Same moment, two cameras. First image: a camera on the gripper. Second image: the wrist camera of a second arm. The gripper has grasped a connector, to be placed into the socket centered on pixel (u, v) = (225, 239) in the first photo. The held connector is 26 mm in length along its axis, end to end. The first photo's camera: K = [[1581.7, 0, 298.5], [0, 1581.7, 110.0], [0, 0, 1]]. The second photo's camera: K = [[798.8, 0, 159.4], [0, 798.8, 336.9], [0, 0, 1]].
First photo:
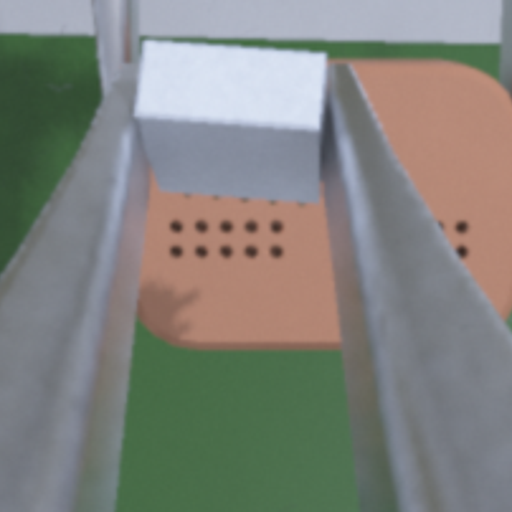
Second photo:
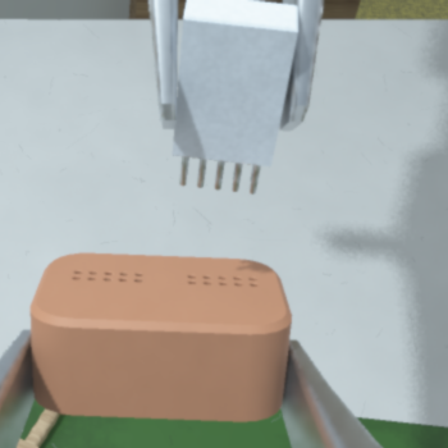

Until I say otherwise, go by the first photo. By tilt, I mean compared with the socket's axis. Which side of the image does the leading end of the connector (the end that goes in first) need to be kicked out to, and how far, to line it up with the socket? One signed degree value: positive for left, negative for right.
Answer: 2°
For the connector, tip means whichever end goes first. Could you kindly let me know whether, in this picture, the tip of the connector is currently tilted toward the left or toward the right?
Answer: The tip is tilted toward the right.
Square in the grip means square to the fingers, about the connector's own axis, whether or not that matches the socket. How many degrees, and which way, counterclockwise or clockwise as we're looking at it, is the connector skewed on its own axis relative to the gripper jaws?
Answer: 6 degrees clockwise
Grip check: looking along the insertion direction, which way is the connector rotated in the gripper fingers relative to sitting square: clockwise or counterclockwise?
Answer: Clockwise
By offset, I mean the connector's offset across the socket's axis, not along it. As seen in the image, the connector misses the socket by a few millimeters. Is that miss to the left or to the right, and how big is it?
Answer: To the right, 2.4 mm
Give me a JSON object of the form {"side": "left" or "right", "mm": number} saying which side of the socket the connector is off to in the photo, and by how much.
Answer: {"side": "right", "mm": 2.4}
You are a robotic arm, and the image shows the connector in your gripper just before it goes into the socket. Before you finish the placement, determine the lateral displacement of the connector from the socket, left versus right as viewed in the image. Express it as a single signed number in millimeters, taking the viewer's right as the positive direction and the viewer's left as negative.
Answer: +2.4 mm
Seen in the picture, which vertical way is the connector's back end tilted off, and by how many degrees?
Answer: Up, 23°
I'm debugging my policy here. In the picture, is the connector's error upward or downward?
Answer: Upward
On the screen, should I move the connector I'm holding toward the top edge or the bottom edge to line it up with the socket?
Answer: bottom
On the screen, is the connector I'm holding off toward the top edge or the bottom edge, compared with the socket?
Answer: top
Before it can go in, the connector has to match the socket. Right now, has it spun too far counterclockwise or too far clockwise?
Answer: clockwise
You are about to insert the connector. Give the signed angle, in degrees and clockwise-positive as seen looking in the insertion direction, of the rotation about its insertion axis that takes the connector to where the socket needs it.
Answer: -5°
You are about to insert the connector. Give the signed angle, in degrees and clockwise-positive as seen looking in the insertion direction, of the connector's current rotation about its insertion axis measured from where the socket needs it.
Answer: +5°
